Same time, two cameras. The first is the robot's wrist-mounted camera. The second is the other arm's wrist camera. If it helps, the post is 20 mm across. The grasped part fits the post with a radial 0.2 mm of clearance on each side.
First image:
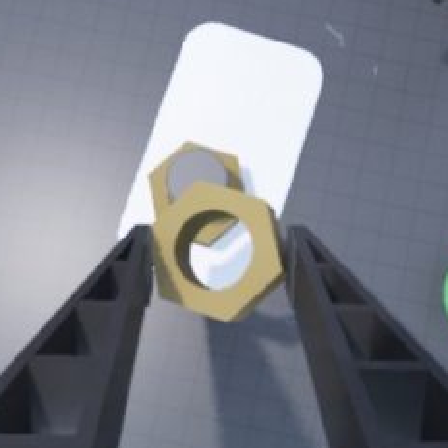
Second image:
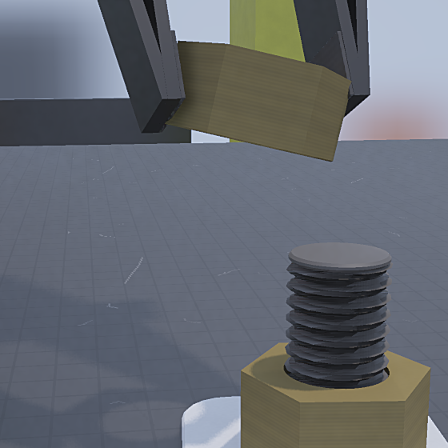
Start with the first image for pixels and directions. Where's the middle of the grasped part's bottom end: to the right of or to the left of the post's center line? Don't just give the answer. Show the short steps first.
Bottom at (226, 254), post at (196, 178)
Gap along the axis ≈ 18.7 mm
Pushed straight on, it lands at (224, 260)
Its miss has a component of 27.4 px to the right
Scale that way ≈ 3.28 px/mm
Offset = 27.4 / 3.28 = 8.4 mm
=> right
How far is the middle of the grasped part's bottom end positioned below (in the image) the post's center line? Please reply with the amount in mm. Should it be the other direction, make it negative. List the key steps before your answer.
Bottom at (226, 254), post at (196, 178)
Gap along the axis ≈ 18.7 mm
Pushed straight on, it lands at (224, 260)
Its miss has a component of 81.9 px toward the bottom of the picture
Scale that way ≈ 3.25 px/mm
Offset = 81.9 / 3.25 = 25.2 mm
=> 25.2
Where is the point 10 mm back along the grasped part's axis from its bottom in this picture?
(218, 251)
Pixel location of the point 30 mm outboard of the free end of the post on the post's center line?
(195, 156)
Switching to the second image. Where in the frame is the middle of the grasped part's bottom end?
(246, 142)
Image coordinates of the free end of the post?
(339, 252)
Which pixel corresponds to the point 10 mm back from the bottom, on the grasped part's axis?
(257, 95)
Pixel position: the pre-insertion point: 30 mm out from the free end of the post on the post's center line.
(344, 90)
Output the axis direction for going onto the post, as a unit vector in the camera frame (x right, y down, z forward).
[0.00, 0.98, 0.21]
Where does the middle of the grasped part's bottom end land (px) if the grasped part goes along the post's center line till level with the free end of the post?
(246, 231)
